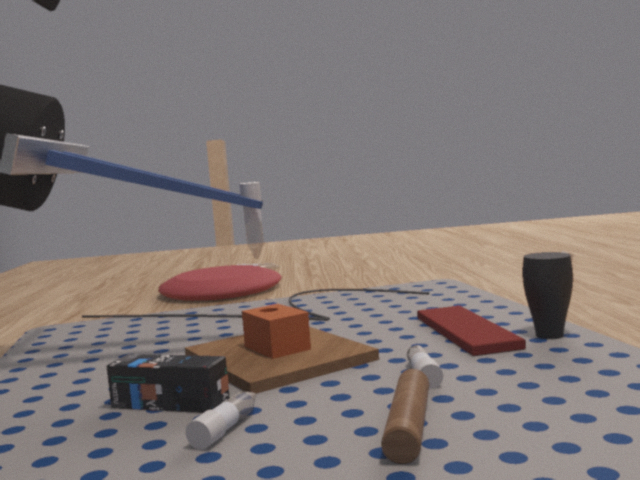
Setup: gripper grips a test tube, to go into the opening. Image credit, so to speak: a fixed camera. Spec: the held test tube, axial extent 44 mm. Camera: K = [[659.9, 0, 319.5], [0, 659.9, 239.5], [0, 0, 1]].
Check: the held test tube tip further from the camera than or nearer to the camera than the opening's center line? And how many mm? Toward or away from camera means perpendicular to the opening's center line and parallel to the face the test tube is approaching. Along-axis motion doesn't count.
Unclear from this view: probably between 12.0 mm further and 24.0 mm further. I'd look again from closer, or from another side.
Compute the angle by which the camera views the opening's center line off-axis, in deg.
77.8 degrees
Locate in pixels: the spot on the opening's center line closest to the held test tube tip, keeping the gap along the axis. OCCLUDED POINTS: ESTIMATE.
(264, 262)
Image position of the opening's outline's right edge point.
(278, 309)
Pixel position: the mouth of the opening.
(268, 310)
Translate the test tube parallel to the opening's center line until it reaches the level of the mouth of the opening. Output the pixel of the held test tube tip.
(261, 303)
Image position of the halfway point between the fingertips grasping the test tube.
(262, 204)
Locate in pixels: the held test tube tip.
(256, 258)
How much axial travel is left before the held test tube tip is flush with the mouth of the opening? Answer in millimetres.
27.2 mm
